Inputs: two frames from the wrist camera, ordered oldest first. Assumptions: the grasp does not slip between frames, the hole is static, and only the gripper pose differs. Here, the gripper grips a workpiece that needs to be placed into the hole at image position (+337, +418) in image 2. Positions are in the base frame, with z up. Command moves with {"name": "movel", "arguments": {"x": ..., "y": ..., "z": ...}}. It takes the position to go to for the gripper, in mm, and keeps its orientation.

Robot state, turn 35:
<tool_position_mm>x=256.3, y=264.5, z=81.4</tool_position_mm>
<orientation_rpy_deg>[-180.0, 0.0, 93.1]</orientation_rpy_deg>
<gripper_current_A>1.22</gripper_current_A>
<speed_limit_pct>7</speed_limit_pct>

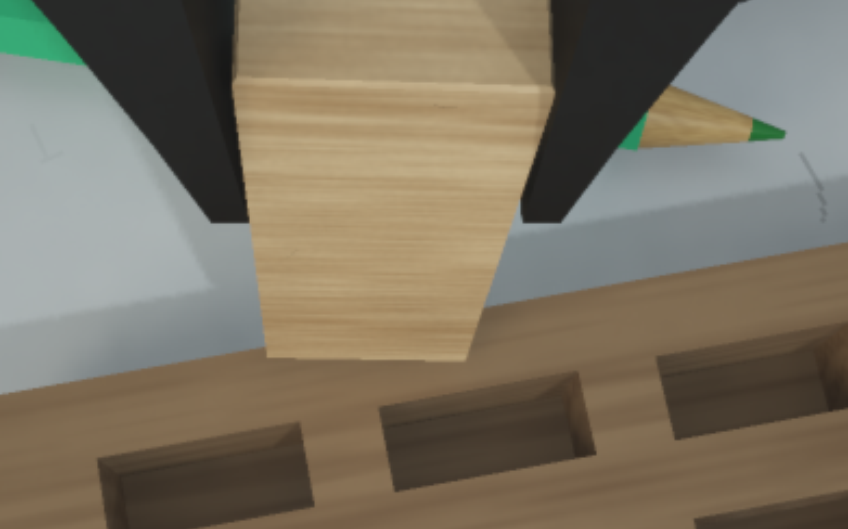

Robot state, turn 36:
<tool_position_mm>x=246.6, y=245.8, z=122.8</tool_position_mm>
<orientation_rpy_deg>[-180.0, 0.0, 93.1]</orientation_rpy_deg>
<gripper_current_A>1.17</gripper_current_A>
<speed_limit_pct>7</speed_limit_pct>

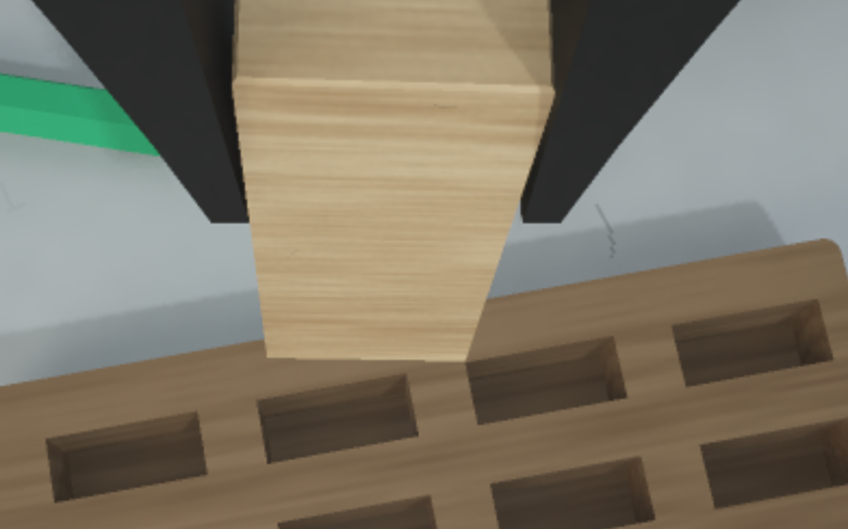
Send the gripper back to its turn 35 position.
{"name": "movel", "arguments": {"x": 256.3, "y": 264.5, "z": 81.4}}
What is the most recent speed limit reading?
7%
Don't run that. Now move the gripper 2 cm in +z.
{"name": "movel", "arguments": {"x": 246.6, "y": 245.8, "z": 142.8}}
